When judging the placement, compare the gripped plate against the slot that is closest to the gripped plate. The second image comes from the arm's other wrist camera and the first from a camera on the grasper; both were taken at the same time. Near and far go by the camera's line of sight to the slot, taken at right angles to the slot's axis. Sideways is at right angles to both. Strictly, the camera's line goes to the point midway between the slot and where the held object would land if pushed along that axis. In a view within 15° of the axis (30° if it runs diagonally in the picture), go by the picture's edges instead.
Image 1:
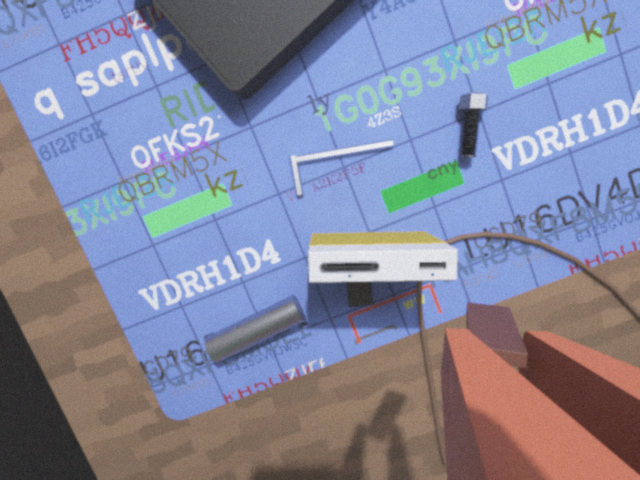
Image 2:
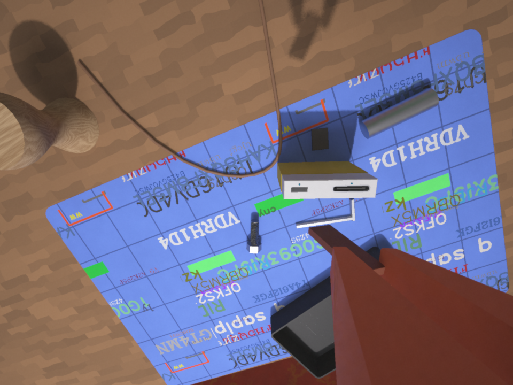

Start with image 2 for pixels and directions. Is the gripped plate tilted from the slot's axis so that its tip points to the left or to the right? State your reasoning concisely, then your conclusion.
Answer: Tip at (318, 228)
20 mm back along its center line: (336, 243)
If it were straight, that would be at (326, 244)
The difference has a component of 9.3 px to the right
At about 1.74 px/mm, that's 9.3 / 1.74 = 5.3 mm
Its tail end leans asin(5.3 / 20) = 15° that way, so its tip points to the left
=> Left

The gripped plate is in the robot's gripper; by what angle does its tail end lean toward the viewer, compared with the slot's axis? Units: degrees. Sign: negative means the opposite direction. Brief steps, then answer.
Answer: Tip at (318, 228)
20 mm back along its center line: (336, 243)
If it were straight, that would be at (326, 244)
The difference has a component of 4.8 px away from the viewer
At about 1.5 px/mm, that's 4.8 / 1.5 = 3.2 mm
Its tail end leans asin(3.2 / 20) = 9° that way, so its tip points toward the viewer
=> -9
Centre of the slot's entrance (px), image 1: (432, 265)
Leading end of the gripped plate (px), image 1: (487, 309)
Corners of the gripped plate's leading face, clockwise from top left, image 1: (466, 301), (509, 306), (508, 317), (466, 312)
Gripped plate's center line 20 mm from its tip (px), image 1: (490, 325)
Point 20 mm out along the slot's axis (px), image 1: (441, 273)
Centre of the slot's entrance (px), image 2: (299, 189)
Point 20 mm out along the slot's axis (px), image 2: (302, 196)
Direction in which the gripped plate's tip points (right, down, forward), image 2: [-0.30, -0.31, 0.90]
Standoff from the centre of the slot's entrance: 85.4 mm
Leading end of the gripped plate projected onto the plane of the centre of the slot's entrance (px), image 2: (299, 189)
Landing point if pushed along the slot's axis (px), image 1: (432, 265)
